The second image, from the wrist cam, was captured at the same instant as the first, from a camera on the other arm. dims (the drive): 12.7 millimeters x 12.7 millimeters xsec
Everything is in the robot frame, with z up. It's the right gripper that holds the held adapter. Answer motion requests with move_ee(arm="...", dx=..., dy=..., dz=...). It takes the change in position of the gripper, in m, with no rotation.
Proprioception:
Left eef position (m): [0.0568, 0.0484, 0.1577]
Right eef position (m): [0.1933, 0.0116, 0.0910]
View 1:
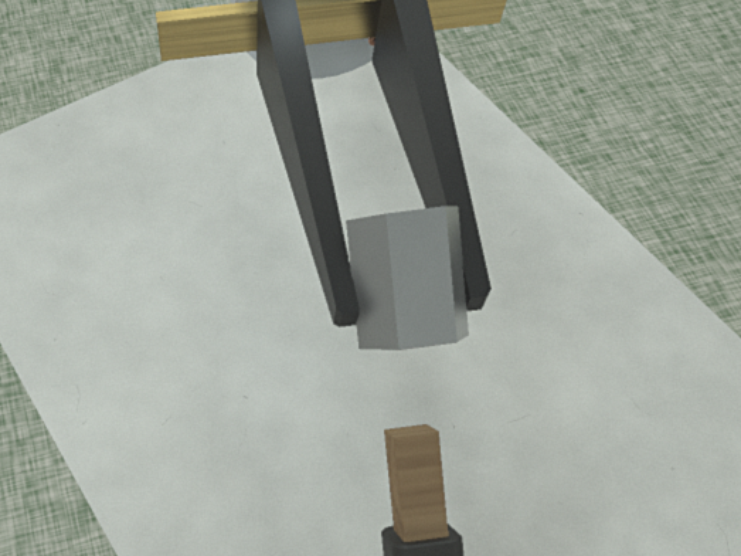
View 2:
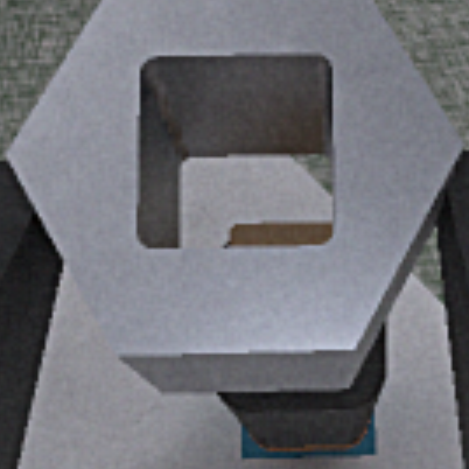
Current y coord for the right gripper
0.0116
